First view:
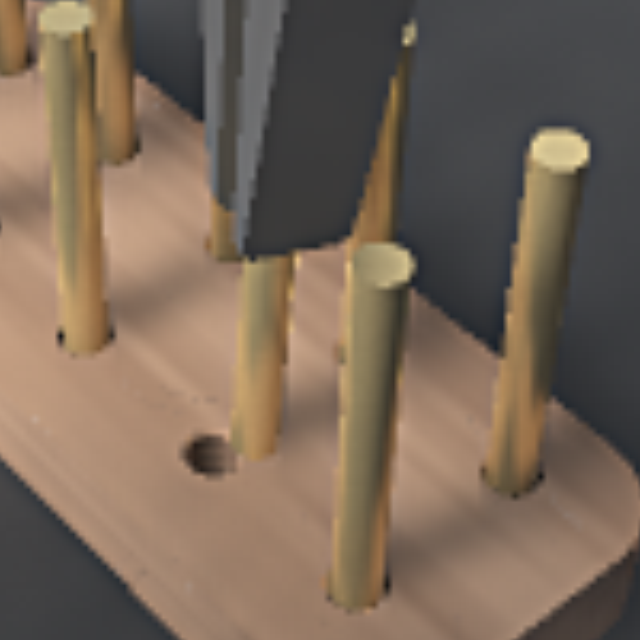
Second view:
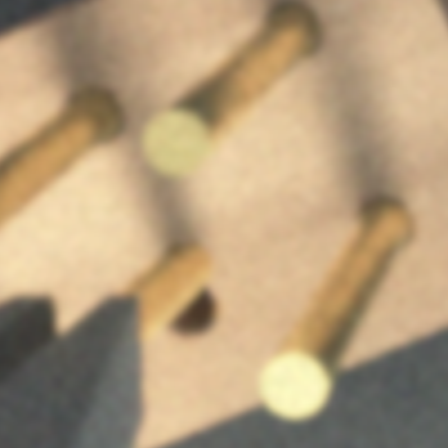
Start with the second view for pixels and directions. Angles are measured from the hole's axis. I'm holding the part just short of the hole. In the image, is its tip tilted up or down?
Down
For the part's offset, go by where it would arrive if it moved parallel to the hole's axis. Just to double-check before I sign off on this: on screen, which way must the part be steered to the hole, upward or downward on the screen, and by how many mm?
Downward, 3.8 mm
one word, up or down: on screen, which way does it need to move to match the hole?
down
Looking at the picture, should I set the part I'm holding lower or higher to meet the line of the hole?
lower
